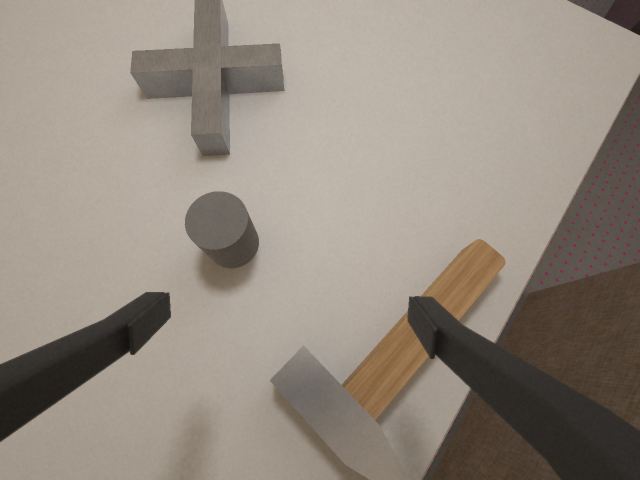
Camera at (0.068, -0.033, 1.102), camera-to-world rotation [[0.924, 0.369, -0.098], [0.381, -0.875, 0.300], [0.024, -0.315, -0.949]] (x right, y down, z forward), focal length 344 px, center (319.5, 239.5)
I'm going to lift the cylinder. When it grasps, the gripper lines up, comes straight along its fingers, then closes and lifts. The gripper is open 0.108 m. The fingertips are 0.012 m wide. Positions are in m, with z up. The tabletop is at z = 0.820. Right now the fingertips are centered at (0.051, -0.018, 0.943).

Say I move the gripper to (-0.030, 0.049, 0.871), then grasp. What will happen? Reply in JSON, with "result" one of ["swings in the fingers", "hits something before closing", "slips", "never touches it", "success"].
{"result": "slips"}
